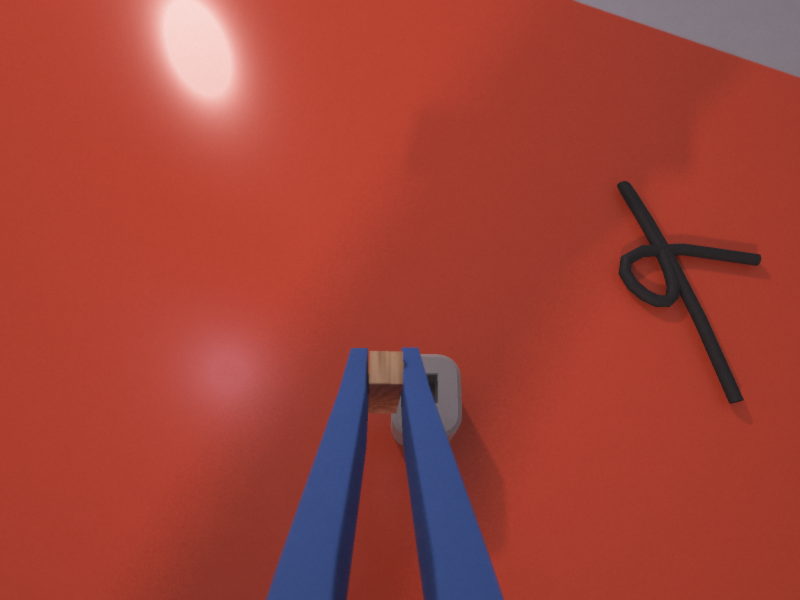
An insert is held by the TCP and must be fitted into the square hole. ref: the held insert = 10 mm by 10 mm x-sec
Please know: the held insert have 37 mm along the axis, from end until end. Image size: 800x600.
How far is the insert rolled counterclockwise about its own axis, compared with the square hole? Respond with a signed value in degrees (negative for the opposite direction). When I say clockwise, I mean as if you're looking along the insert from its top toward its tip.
2
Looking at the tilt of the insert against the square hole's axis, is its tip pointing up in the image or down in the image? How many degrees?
1 degree down
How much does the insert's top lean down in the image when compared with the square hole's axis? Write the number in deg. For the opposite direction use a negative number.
-1
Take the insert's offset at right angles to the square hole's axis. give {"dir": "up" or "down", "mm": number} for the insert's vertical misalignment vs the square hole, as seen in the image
{"dir": "down", "mm": 7.2}
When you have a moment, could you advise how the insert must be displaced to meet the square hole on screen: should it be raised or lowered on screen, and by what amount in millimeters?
Raised, 7.2 mm
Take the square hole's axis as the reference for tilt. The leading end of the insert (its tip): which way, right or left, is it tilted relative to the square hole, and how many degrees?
Left, 2°
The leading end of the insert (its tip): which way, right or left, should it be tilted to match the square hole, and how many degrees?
Right, 2°
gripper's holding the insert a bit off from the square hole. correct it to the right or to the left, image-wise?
to the right
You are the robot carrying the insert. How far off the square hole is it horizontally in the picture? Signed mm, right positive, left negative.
-15.4 mm
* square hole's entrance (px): [423, 388]
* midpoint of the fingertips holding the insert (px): [384, 375]
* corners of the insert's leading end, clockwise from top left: [368, 385], [395, 385], [396, 413], [367, 413]
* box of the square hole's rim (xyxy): [407, 373, 438, 403]
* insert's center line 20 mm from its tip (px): [384, 383]
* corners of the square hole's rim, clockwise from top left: [408, 373], [437, 374], [438, 403], [407, 402]
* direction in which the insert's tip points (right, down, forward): [-0.08, 0.42, 0.90]
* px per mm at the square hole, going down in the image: 2.6
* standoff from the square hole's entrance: 10.9 mm
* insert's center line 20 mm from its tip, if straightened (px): [381, 384]
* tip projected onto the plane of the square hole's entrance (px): [382, 406]
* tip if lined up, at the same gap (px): [424, 380]
